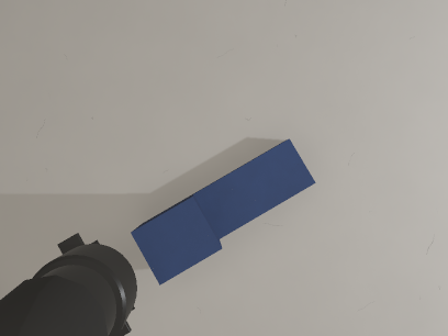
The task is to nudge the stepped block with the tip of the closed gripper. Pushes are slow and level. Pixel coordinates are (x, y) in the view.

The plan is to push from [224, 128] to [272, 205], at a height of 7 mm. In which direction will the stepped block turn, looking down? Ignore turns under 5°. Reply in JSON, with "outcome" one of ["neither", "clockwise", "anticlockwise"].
{"outcome": "clockwise"}
